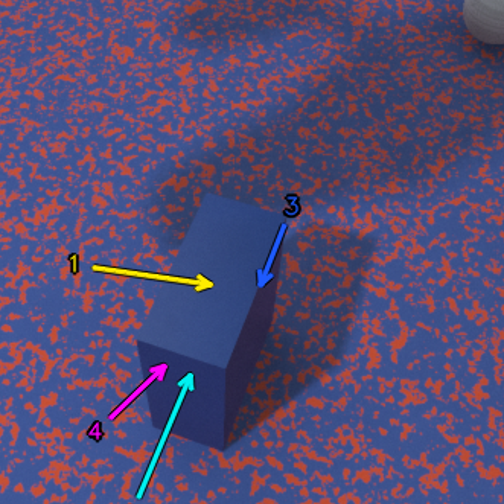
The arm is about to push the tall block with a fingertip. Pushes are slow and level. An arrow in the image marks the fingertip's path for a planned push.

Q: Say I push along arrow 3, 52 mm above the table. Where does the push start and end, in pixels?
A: From [284, 225] to [260, 284]

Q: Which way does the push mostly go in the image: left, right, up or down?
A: down

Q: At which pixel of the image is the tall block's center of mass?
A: [215, 328]

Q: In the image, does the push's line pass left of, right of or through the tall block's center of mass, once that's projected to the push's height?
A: Right of it

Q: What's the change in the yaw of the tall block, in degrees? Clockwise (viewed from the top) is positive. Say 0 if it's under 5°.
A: 15
